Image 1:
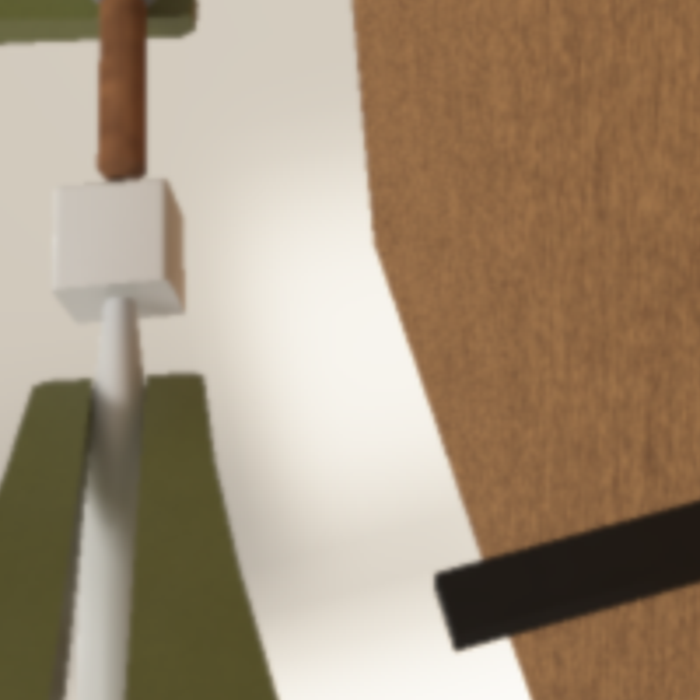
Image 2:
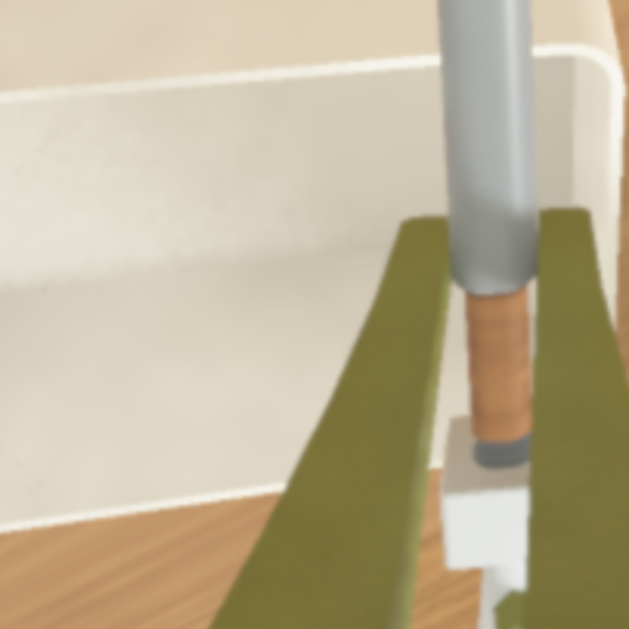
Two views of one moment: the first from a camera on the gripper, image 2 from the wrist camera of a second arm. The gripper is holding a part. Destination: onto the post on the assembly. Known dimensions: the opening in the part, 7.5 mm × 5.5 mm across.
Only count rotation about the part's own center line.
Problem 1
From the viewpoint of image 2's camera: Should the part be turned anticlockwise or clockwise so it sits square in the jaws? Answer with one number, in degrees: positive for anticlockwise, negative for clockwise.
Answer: 7
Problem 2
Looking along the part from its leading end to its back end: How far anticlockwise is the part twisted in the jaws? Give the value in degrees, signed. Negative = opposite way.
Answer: -7
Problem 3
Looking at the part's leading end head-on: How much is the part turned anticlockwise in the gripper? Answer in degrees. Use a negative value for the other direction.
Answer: -7
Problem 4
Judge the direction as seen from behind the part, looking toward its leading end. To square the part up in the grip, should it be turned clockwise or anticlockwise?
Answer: clockwise
